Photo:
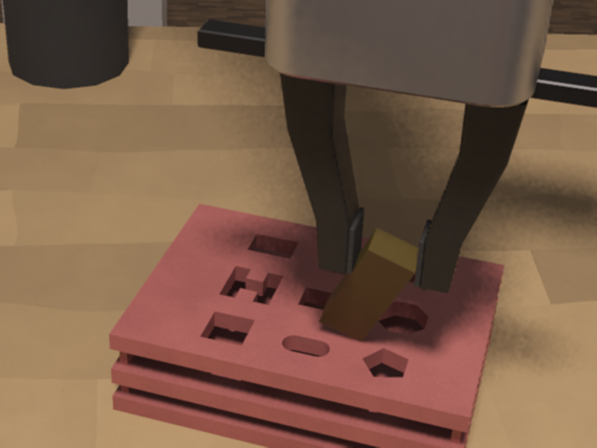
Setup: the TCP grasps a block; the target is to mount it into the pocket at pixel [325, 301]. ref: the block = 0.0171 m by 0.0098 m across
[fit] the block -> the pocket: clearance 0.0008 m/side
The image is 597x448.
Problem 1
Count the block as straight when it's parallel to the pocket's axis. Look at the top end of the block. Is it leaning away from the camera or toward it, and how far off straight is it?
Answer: Toward the camera, 23 degrees
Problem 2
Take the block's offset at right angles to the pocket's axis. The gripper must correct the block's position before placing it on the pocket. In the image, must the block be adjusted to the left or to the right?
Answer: To the left
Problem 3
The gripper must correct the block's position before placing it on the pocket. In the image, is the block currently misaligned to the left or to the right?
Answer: To the right
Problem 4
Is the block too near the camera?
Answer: Yes
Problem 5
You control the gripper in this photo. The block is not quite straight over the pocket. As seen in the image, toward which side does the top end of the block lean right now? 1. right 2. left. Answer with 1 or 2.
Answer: 1
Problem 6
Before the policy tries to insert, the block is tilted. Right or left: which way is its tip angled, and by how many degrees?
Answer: Left, 16 degrees
